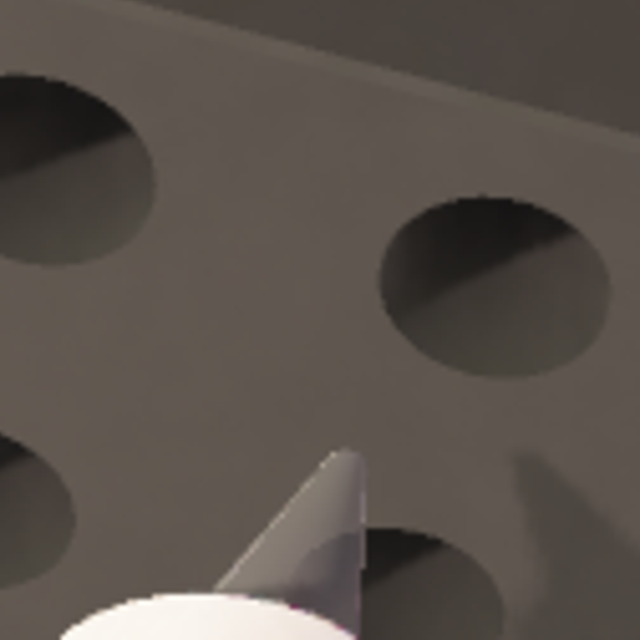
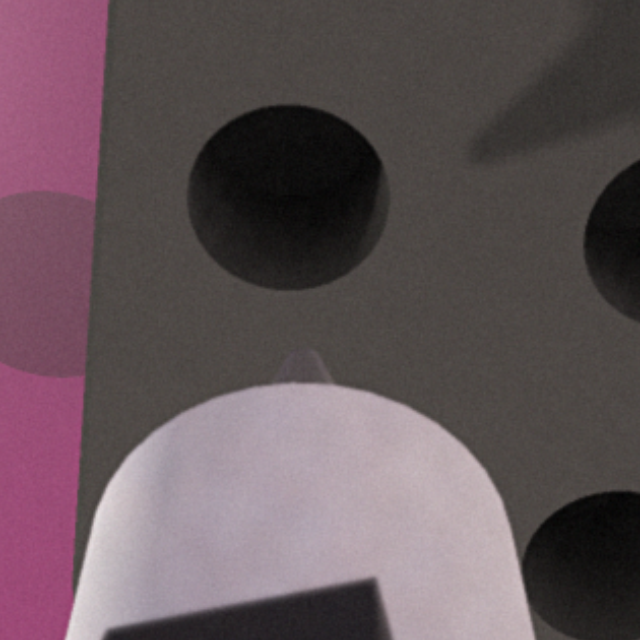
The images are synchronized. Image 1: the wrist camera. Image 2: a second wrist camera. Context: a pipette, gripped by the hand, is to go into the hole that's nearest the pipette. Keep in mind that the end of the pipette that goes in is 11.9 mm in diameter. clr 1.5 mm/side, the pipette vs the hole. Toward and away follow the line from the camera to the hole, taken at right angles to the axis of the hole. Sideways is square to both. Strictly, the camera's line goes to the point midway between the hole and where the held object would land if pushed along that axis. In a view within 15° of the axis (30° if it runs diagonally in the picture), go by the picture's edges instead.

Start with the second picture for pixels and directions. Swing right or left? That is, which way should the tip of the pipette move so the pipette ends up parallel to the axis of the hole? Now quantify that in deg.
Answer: 0°
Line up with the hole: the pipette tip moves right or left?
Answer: left
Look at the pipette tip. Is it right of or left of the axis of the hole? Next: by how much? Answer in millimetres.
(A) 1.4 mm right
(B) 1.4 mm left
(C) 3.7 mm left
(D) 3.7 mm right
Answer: A
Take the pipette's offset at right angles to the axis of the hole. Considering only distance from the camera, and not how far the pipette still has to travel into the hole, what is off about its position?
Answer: It is too far from the camera
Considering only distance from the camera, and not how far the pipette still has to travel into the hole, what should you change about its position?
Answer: Move it closer to the camera
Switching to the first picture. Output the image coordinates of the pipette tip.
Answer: [347, 465]
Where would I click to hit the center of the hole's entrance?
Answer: [495, 289]
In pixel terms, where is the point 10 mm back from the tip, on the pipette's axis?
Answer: [287, 608]
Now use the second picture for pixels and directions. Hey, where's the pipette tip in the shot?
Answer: [303, 364]
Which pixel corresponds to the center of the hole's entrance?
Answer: [288, 199]
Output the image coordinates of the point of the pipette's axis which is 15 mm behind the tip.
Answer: [301, 520]
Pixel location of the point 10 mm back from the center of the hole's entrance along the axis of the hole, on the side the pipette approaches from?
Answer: [285, 262]
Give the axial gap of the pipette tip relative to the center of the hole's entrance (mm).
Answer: 14.4 mm
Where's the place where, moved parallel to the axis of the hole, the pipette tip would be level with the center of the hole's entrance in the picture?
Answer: [305, 261]
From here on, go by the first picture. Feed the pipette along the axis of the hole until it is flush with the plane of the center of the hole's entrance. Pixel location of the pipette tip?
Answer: [415, 291]
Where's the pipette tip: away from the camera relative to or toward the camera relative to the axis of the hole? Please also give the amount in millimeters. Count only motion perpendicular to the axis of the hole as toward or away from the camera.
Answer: away, 2.0 mm
